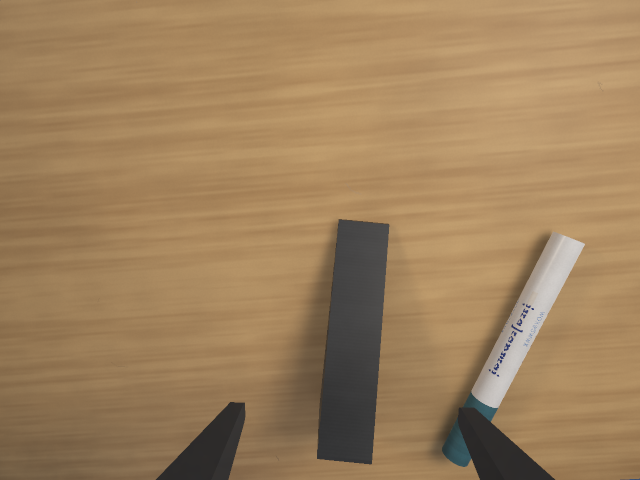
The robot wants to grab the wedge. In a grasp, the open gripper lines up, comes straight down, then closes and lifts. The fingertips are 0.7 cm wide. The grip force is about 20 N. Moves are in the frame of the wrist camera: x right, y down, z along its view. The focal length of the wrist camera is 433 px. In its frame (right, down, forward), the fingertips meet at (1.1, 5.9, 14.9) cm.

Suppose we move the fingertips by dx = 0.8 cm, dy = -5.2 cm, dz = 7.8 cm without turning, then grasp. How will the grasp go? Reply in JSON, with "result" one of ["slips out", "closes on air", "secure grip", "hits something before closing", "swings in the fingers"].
{"result": "closes on air"}

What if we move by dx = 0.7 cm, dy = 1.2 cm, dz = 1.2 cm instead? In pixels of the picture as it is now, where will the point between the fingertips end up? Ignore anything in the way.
(366, 429)
